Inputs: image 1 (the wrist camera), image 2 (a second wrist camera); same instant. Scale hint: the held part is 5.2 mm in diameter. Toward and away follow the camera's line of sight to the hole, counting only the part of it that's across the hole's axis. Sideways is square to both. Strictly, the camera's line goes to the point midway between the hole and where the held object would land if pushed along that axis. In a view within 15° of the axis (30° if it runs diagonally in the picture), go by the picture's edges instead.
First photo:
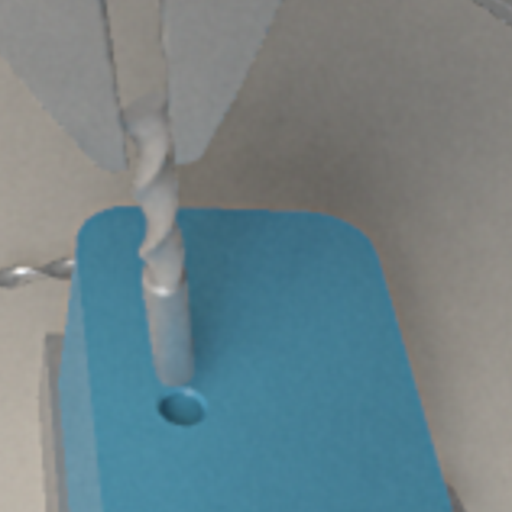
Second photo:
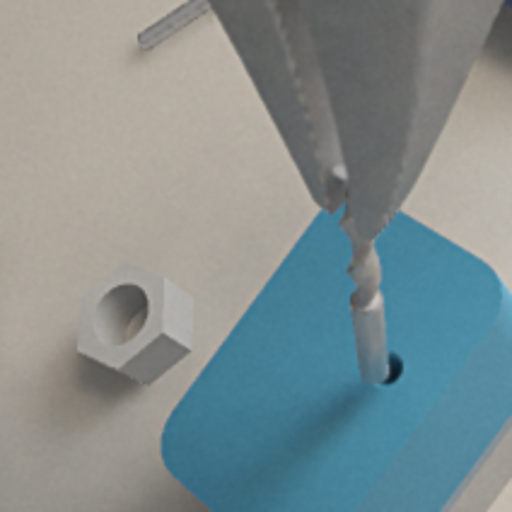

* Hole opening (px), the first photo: [182, 406]
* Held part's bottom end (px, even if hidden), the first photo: [175, 370]
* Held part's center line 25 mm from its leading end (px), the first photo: [164, 282]
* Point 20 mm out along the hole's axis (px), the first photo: [205, 302]
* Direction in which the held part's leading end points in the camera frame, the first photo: [0.05, 0.39, 0.92]
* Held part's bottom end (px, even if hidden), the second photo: [374, 372]
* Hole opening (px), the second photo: [385, 369]
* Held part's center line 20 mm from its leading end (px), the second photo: [368, 320]
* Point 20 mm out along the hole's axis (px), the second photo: [339, 330]
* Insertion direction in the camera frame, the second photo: [0.41, 0.29, 0.87]
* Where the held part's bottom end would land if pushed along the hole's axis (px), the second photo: [385, 381]
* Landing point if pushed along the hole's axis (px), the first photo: [169, 396]
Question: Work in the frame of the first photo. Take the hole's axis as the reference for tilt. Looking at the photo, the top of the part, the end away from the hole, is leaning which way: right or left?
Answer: left
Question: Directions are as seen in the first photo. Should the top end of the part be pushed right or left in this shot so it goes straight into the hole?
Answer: Right.
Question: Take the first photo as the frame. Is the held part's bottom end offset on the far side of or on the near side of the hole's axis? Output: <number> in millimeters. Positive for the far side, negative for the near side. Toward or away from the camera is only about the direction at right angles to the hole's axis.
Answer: 1.4
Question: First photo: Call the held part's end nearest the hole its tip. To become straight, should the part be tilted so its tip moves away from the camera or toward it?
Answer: It should be tilted so its tip moves toward the camera.
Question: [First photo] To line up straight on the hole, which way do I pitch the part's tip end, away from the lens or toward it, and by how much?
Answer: Toward the lens, 20°
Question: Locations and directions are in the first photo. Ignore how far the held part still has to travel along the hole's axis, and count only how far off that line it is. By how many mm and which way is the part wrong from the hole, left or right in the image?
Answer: 2.0 mm left
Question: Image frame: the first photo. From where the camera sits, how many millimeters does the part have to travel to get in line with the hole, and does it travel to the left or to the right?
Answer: 2.0 mm, to the right
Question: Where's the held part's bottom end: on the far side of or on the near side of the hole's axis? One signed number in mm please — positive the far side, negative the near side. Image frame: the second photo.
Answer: -1.7
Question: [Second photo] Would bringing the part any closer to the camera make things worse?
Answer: Yes
